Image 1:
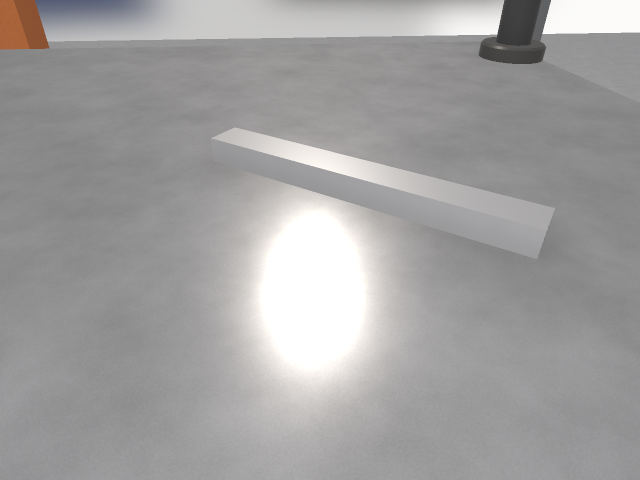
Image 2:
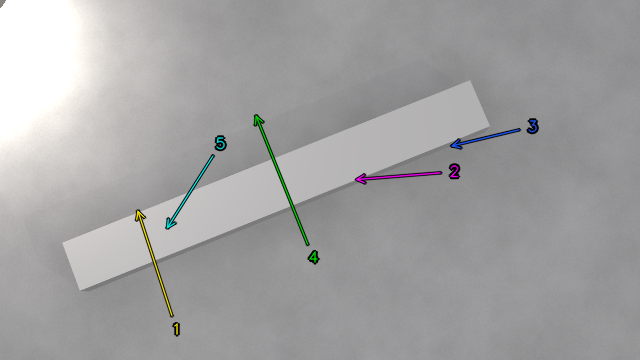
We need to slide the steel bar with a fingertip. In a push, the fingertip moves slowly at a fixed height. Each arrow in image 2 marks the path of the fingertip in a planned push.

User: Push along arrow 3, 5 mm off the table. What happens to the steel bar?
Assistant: It slides along with almost no turn.
